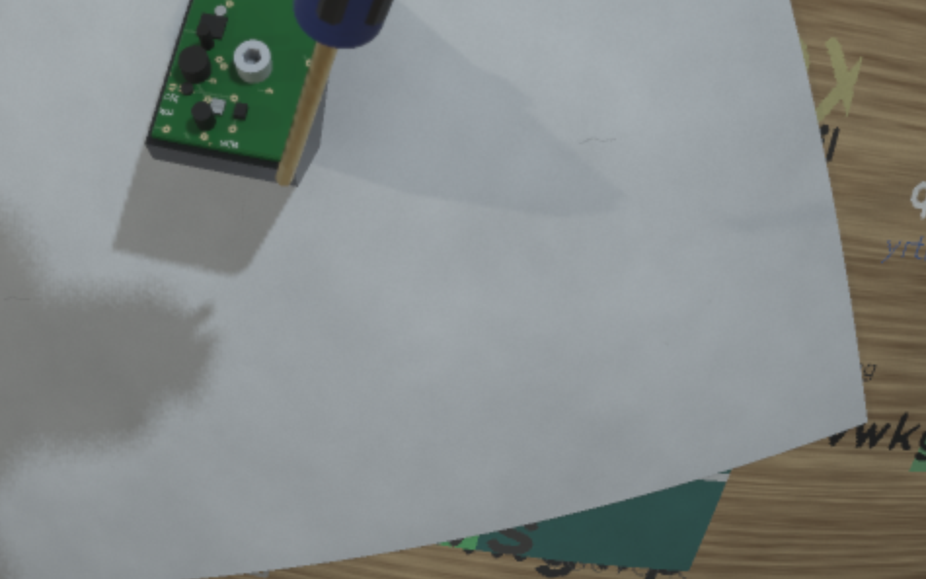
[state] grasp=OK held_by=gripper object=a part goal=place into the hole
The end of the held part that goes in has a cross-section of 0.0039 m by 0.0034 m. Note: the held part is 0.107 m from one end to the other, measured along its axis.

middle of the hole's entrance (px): x=251, y=56
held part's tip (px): x=283, y=179
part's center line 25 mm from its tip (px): x=299, y=129
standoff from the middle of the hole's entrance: 2.2 mm
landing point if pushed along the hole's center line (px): x=284, y=182
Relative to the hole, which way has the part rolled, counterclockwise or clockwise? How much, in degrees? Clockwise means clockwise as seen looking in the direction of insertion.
Hard to tell from this view: probably between 16° clockwise and 16° counterclockwise. A closer look or another angle would help.
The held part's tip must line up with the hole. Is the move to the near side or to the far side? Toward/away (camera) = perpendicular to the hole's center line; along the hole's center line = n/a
far side
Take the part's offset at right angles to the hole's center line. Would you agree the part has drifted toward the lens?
Yes
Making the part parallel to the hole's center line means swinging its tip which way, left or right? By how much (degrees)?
13° right
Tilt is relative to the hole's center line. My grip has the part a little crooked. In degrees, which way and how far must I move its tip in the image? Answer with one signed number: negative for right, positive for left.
-13°
